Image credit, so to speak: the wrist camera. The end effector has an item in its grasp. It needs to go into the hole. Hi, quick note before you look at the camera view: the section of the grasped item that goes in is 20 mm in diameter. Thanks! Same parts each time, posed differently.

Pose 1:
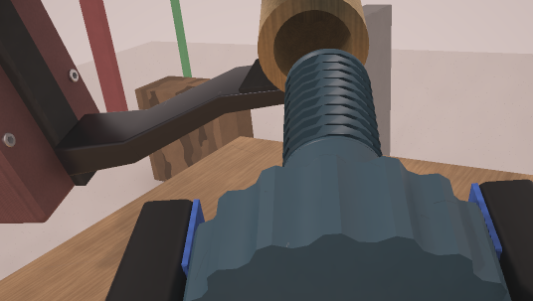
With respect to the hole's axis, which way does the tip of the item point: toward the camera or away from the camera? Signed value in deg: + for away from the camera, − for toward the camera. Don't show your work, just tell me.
-2
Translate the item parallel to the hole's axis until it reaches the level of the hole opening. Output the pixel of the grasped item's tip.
(323, 48)
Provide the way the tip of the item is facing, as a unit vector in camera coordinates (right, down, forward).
[0.03, -0.73, 0.68]

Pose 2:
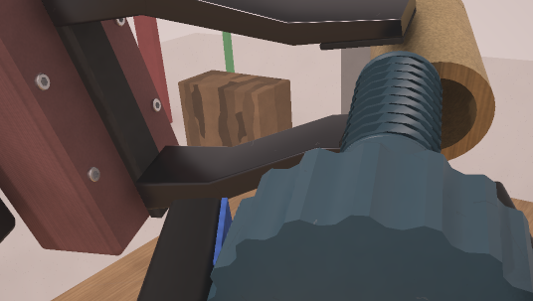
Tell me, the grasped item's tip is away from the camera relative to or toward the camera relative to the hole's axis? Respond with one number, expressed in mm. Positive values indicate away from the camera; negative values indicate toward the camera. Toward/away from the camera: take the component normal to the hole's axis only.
-9.9
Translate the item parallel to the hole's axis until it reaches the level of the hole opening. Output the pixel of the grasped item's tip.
(397, 86)
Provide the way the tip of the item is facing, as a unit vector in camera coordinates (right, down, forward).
[0.22, -0.70, 0.68]

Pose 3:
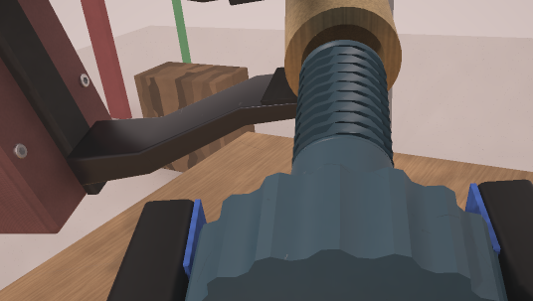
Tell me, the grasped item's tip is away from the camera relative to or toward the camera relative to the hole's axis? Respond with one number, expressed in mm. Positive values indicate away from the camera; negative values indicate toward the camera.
-2.6
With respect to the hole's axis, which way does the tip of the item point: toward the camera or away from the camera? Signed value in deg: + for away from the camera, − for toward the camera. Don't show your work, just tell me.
-3
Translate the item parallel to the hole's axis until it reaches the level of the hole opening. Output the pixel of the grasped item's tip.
(339, 54)
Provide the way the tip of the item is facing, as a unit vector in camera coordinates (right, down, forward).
[0.08, -0.76, 0.64]

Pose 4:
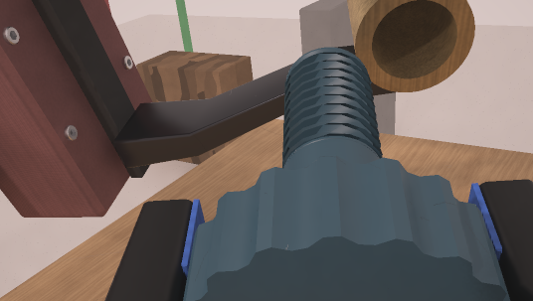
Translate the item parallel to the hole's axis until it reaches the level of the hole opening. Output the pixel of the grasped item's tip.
(324, 55)
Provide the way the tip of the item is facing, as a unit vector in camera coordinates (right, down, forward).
[0.03, -0.73, 0.68]

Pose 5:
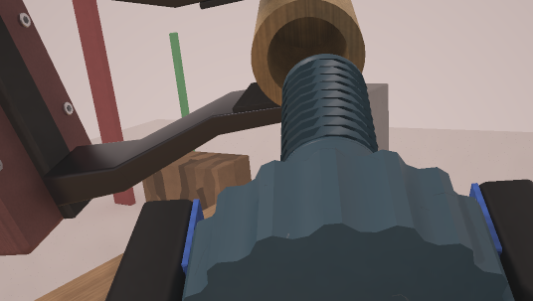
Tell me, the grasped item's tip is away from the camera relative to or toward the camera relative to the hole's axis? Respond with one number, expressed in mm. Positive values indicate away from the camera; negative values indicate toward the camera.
3.4
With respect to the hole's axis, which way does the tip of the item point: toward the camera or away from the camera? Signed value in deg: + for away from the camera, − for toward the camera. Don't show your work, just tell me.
-8
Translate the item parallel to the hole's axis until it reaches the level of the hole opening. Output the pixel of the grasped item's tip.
(321, 71)
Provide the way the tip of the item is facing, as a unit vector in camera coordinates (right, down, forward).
[0.02, -0.71, 0.71]

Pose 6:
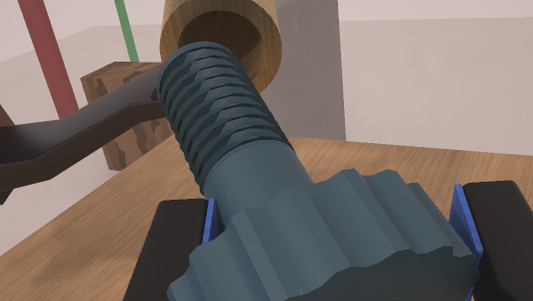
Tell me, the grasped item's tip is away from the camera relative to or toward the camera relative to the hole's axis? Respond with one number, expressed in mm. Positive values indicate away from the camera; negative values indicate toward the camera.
1.2
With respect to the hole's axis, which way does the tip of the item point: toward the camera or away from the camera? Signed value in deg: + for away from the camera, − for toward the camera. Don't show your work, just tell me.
-5
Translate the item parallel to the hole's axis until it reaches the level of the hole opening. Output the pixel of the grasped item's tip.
(198, 56)
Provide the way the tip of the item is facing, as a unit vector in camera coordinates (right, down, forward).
[-0.39, -0.74, 0.54]
